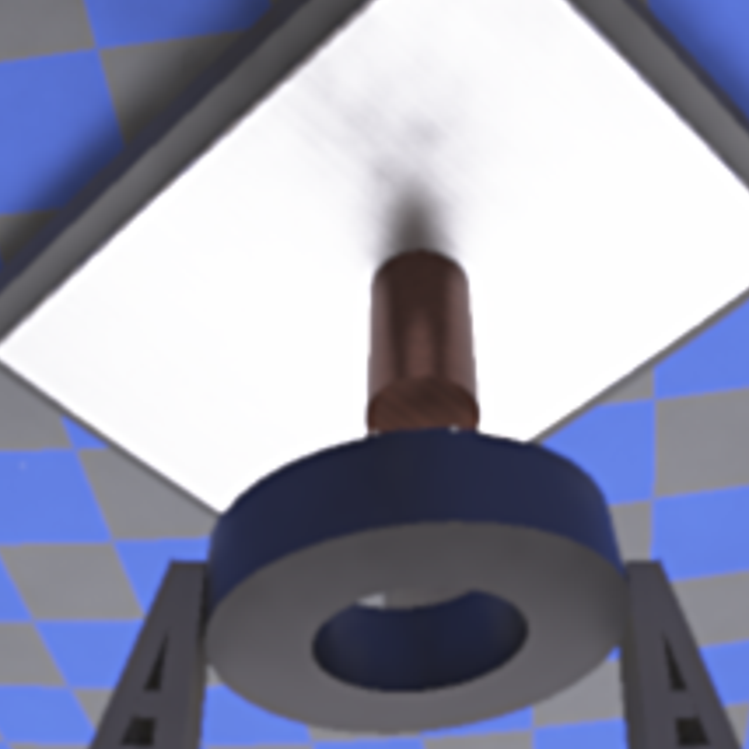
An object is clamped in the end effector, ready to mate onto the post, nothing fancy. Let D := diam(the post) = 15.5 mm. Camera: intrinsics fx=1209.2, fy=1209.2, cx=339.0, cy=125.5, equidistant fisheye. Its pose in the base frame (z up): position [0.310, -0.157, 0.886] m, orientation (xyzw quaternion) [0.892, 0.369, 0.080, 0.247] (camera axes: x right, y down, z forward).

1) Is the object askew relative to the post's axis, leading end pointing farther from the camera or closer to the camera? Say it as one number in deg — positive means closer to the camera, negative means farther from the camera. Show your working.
If it were straight, the object would be seen about 50° from end-on
It's seen about 56° from end-on
Its tail end leans 56 - 50 = 6° farther from the camera, so its leading end points closer to the camera
Answer: 6

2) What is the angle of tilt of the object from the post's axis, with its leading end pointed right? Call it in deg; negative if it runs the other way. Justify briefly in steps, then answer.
Leading end at [410, 553]
10 mm back along its center line: [419, 630]
If it were straight, that would be at [410, 625]
The difference has a component of 8.1 px right
At about 9.57 px/mm, that's 8.1 / 9.57 = 0.8 mm
Its tail end leans asin(0.8 / 10) = 5° that way, so its leading end points left
Answer: -5

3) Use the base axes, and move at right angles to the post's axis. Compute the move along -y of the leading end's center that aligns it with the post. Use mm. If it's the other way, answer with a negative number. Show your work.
Move right ≈ 1.6 mm, along [0.68, 0.73, 0.00]
Move farther from the camera ≈ 4.0 mm, along [0.73, -0.68, 0.00]
y: 1.6 × 0.73 + 4.0 × -0.68 = -1.6 mm
Answer: 1.6

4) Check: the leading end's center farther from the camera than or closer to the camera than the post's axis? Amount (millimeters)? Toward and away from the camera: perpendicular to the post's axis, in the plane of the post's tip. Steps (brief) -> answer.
Leading end at [410, 553], post at [422, 420]
Gap along the axis ≈ 25.7 mm
Pushed straight on, it lands at [409, 397]
Its miss has a component of 22.9 px closer to the camera
Scale that way ≈ 5.68 px/mm
Offset = 22.9 / 5.68 = 4.0 mm
Answer: closer, 4.0 mm

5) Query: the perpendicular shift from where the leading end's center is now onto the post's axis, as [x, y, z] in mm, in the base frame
[4.0, -1.6, 0.0]

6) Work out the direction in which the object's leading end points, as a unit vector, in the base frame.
[-0.13, 0.01, -0.99]
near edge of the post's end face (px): [422, 375]
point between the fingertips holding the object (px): [415, 584]
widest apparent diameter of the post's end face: 120 px
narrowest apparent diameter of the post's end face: 86 px
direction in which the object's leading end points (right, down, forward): [-0.05, -0.58, 0.81]
